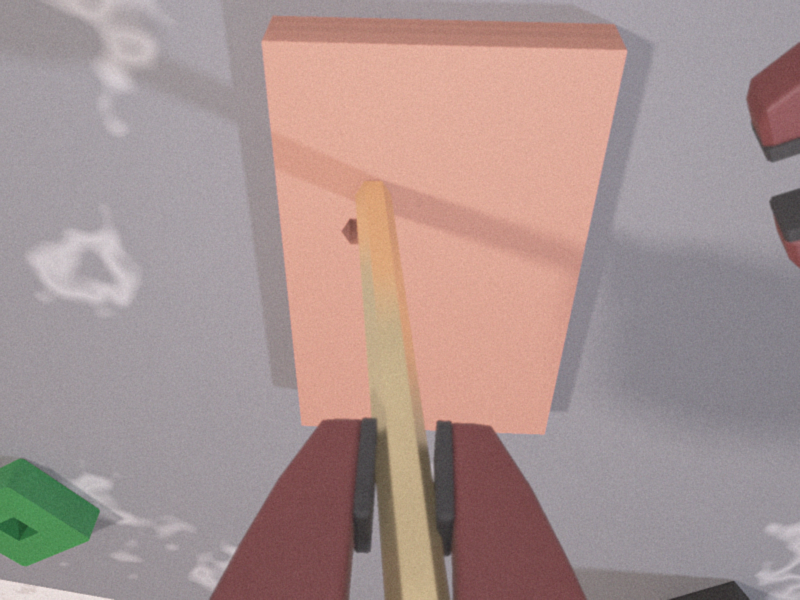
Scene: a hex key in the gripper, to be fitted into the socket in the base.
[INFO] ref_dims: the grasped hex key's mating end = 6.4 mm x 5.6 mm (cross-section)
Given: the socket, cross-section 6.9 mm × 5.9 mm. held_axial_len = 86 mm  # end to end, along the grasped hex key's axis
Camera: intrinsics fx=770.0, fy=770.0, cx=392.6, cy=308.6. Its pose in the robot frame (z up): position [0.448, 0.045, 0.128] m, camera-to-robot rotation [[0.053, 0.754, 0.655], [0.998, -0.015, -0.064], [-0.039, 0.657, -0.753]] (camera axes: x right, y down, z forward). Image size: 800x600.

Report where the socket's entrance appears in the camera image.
(359, 231)

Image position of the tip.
(373, 193)

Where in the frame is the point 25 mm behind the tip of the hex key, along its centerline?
(381, 275)

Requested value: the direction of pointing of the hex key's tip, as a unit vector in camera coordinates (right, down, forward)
[-0.07, -0.62, 0.78]

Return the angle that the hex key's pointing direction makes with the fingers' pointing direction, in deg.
6

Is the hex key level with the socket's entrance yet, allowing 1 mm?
yes

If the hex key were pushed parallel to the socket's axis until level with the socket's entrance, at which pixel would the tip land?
(373, 192)

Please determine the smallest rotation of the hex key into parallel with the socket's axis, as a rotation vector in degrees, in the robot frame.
[7, 3, 0]

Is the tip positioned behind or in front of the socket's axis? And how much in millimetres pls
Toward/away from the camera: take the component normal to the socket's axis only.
9.0 mm in front

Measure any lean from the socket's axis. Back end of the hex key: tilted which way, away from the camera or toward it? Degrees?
Toward the camera, 4°

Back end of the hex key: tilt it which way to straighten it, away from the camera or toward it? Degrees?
Away from the camera, 4°

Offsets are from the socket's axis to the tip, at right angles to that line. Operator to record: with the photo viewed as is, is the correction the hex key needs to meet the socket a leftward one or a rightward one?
Leftward

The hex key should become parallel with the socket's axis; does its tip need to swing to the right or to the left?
right

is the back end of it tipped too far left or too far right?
right

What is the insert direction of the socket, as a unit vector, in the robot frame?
[0.00, 0.00, -1.00]

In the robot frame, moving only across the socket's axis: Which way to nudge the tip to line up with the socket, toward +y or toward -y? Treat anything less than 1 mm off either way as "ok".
-y
